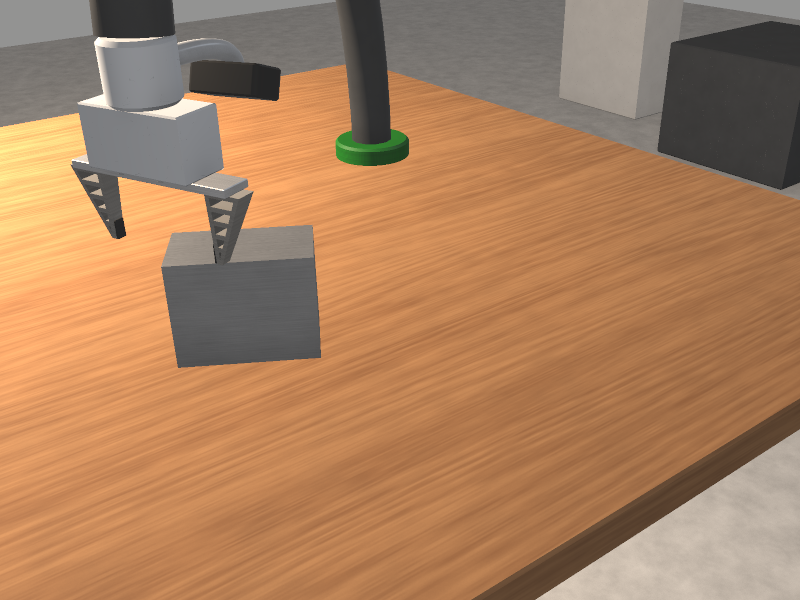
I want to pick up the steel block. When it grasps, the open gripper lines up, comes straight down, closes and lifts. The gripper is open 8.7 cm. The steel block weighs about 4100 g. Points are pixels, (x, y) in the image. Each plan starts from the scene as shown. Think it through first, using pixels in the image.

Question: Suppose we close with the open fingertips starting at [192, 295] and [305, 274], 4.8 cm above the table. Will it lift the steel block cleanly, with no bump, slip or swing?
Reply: Way in: a finger hits the steel block at [184, 250].
Answer: No.

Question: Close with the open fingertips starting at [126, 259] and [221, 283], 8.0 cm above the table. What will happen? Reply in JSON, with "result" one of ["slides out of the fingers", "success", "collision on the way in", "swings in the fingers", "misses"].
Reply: Way in: clear.
The fingers overlap it by 0.3 cm from their tips.
They meet a corner or a slope.
That's too steep for friction to hold.
Answer: {"result": "slides out of the fingers"}
